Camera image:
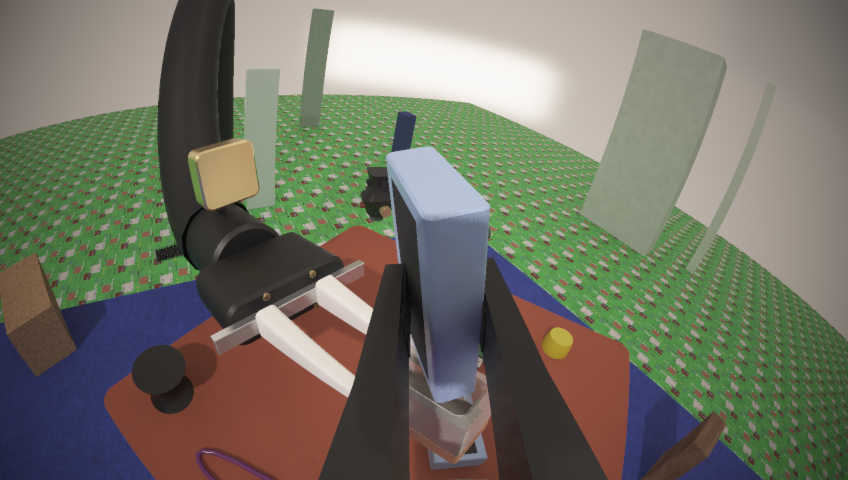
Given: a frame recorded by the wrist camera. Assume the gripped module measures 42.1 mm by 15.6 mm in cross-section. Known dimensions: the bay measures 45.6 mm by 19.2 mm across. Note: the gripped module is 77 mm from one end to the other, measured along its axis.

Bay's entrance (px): [429, 374]
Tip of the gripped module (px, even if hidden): [438, 356]
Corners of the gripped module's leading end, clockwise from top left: [407, 325], [438, 316], [473, 391], [437, 403]
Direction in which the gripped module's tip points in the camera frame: [0.06, 0.82, 0.57]
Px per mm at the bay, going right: 2.4
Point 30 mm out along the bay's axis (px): [435, 321]
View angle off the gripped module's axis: 36 deg
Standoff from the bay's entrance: 12.6 mm
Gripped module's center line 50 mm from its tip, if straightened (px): [452, 246]
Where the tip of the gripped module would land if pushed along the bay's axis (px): [435, 376]
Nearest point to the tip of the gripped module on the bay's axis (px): [431, 354]

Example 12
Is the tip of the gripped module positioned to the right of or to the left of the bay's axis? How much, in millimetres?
Right, 2.6 mm

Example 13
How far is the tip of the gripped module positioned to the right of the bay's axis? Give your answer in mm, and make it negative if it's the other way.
2.6

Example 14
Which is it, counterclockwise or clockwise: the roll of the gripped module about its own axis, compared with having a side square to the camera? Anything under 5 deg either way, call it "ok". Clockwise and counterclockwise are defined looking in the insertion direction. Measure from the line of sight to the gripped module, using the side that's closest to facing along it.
Counterclockwise

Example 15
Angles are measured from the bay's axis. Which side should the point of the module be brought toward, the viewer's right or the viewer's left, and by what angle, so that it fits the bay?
The viewer's left, 6°

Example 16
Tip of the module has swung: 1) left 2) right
2

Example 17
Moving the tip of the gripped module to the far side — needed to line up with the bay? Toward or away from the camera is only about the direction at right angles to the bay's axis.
Yes

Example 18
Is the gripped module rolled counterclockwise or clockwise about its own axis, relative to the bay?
Clockwise

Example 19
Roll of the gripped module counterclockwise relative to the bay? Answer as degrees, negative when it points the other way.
-35

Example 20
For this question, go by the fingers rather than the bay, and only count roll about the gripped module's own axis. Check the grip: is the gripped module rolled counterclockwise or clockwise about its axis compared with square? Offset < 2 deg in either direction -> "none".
Counterclockwise

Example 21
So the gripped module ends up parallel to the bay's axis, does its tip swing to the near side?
Yes

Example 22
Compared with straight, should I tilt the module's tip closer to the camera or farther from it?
Closer to the camera.
